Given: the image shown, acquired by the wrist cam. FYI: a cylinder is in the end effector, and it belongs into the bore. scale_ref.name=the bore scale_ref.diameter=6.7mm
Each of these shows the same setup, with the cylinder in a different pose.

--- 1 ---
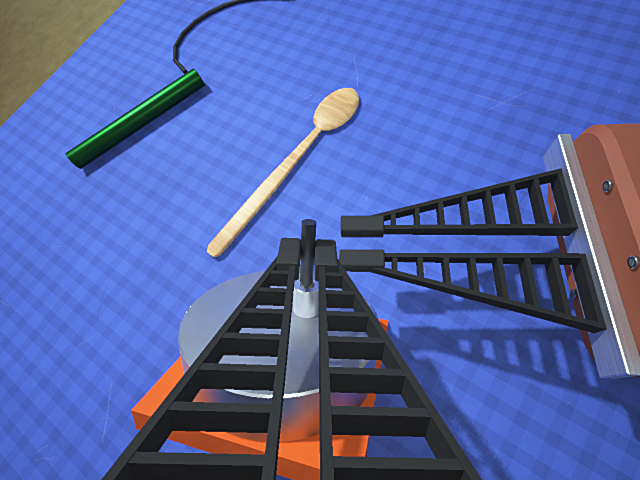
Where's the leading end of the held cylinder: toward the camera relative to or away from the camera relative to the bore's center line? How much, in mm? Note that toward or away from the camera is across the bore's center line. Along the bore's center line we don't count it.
2.4 mm toward
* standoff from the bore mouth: 0.2 mm

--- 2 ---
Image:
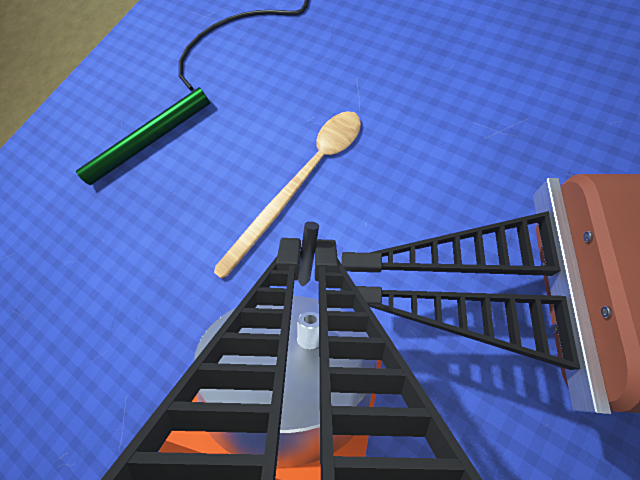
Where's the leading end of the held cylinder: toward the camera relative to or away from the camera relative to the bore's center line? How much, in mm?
3.7 mm toward
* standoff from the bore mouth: 22.7 mm

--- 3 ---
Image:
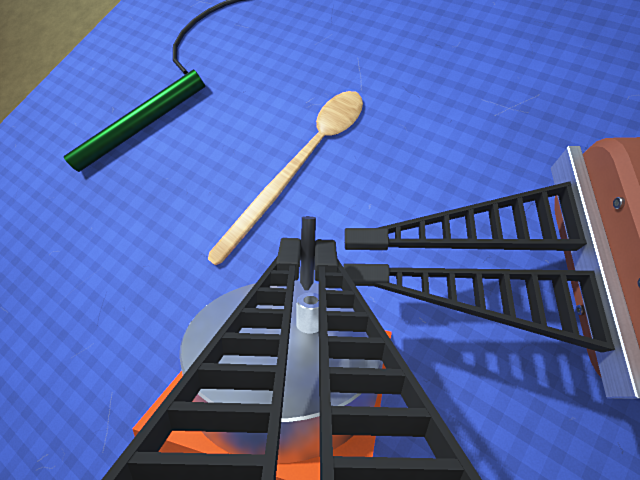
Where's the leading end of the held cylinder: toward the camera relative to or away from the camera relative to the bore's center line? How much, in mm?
1.0 mm toward
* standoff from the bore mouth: 6.1 mm
